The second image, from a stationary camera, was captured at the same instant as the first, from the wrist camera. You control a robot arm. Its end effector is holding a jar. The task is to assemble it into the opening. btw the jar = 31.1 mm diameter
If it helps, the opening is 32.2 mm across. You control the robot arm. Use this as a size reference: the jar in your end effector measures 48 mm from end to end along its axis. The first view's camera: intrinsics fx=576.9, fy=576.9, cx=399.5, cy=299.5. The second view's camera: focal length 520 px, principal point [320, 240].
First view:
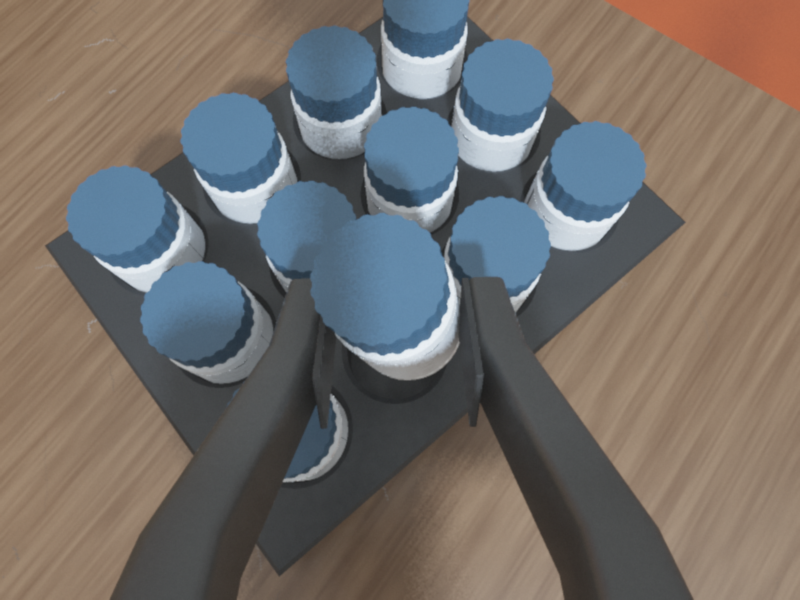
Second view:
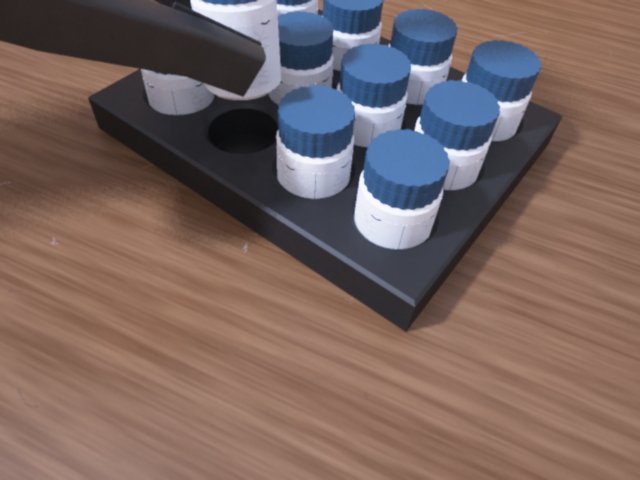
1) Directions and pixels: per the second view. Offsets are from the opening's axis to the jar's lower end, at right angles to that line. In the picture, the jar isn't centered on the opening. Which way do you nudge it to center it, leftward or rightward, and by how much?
Leftward, 1.7 mm
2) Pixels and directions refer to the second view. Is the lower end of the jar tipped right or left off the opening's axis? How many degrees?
2° right
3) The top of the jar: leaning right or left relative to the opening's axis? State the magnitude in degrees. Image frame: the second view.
2° left
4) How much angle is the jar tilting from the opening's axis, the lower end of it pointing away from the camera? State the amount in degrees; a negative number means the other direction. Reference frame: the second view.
-9
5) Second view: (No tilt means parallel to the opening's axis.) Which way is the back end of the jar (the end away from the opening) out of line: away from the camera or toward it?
Away from the camera
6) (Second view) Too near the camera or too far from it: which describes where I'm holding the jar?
Too near the camera.
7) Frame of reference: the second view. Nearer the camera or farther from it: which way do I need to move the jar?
Farther from it.
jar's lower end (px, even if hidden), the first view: [409, 327]
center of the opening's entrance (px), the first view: [395, 349]
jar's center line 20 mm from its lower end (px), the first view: [398, 310]
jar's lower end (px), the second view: [243, 84]
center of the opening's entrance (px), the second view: [243, 127]
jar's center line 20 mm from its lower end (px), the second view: [238, 35]
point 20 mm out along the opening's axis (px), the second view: [239, 89]
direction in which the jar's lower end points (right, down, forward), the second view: [0.00, 0.73, 0.68]
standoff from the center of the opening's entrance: 25.6 mm
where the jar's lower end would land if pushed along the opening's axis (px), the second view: [247, 133]
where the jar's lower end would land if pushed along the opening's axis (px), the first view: [407, 345]
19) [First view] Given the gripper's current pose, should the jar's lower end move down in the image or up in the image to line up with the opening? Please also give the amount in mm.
1.4 mm down
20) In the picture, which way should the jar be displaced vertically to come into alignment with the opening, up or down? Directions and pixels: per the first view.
Down
